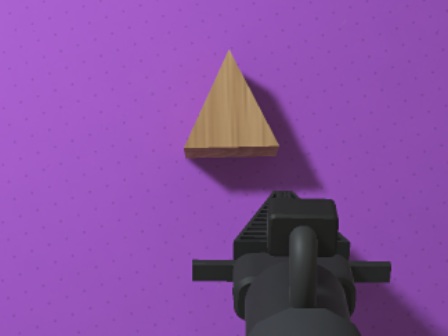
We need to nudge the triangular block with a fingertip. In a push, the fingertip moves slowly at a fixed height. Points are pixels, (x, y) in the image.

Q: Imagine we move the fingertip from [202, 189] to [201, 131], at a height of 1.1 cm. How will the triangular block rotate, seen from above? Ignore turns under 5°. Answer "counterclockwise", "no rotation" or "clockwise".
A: clockwise

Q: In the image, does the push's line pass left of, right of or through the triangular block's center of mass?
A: Left of it

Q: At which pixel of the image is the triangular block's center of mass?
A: [230, 120]
